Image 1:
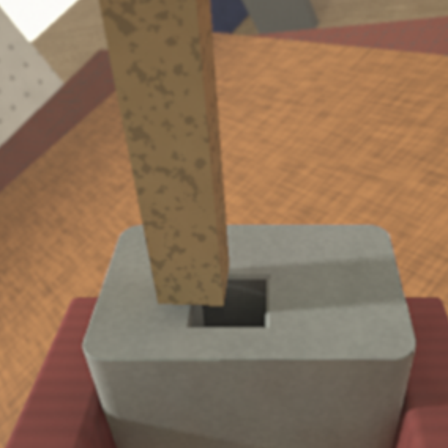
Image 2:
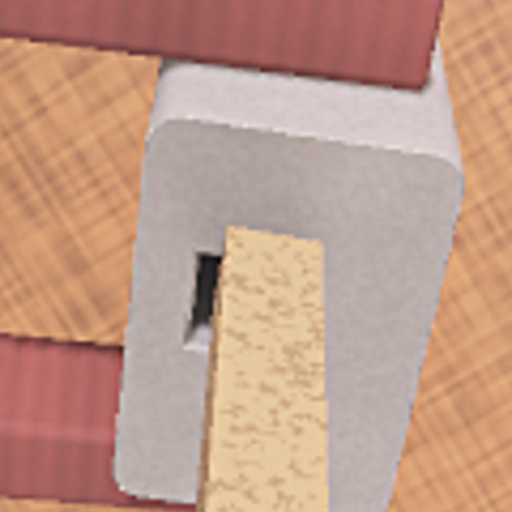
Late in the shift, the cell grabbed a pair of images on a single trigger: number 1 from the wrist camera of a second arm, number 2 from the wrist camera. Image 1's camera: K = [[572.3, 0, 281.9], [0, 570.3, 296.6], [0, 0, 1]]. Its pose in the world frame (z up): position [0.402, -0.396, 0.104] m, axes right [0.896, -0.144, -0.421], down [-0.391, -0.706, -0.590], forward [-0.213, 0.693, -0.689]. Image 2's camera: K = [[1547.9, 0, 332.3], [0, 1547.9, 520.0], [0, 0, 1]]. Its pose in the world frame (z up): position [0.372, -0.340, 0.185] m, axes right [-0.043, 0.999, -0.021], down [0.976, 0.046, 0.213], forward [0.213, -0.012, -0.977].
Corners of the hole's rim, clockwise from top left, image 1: x=198, y=276, x=266, y=276, x=265, y=325, x=190, y=325
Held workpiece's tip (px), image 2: x=266, y=274
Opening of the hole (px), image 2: x=245, y=308
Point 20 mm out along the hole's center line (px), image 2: x=237, y=454
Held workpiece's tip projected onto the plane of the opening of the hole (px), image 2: x=266, y=266
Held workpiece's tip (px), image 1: x=195, y=284
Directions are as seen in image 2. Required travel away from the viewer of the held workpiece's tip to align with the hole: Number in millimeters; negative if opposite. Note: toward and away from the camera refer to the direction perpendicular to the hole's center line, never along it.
3.9
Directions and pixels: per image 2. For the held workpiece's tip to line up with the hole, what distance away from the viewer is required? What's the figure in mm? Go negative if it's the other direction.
3.9
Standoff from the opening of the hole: 1.4 mm
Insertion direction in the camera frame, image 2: [-0.02, -0.62, 0.79]
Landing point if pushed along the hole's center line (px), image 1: x=196, y=293
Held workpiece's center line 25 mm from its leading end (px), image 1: x=166, y=67
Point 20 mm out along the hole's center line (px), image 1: x=218, y=141
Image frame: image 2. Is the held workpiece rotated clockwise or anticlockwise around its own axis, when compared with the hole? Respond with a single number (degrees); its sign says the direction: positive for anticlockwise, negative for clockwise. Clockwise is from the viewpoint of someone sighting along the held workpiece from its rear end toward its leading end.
-2
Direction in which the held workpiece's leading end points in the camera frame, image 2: [-0.02, -0.62, 0.79]
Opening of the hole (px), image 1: x=230, y=299
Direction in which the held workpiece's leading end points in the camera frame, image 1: [0.00, 0.74, 0.67]
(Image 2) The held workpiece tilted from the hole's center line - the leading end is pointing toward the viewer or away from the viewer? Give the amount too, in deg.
0°
